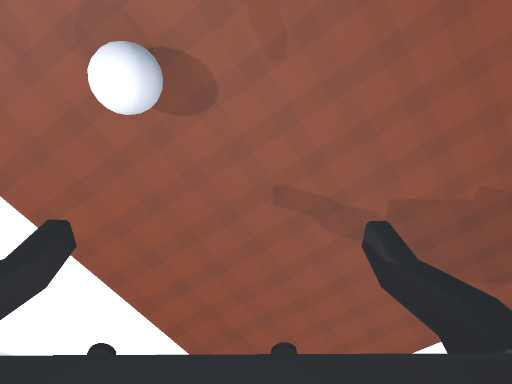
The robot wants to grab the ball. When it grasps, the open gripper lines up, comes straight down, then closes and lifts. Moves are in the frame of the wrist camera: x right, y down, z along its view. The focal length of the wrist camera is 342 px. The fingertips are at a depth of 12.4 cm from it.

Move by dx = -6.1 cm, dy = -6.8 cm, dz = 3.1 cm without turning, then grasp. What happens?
It's held firmly, and lifts cleanly.
